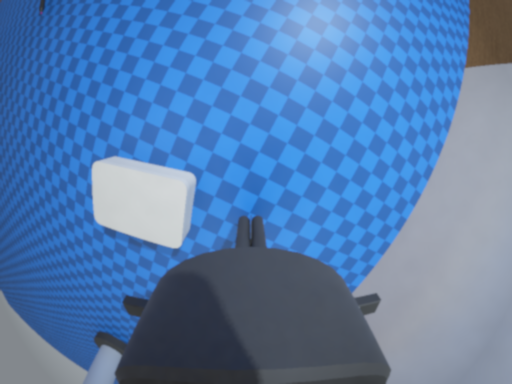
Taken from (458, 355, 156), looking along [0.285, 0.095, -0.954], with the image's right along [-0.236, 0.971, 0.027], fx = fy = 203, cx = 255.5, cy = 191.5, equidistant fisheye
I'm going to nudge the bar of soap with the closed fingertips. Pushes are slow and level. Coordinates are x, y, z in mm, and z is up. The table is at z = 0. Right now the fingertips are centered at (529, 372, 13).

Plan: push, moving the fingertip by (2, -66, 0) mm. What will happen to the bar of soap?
It slides along with almost no turn.
